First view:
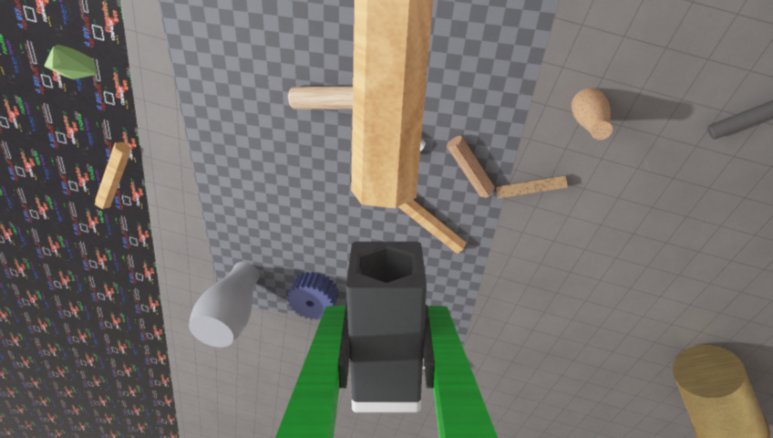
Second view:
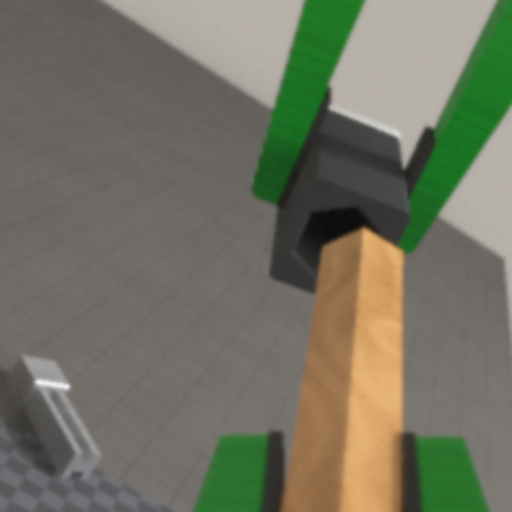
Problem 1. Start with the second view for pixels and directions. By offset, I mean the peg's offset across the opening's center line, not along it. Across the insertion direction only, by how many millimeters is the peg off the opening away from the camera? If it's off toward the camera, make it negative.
-6.8 mm

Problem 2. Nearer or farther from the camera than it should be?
nearer

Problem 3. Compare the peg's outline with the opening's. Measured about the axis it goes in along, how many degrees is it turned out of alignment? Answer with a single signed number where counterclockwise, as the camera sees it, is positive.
+20.5 degrees

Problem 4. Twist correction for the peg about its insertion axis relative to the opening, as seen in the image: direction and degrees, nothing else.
clockwise 20.5°

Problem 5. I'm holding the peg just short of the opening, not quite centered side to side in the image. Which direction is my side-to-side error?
Rightward.

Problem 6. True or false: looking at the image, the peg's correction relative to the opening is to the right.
False

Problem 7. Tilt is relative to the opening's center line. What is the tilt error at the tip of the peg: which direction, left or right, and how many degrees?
Right, 3.0°

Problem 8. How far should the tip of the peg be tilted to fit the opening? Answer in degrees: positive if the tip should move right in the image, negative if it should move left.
-3.0°
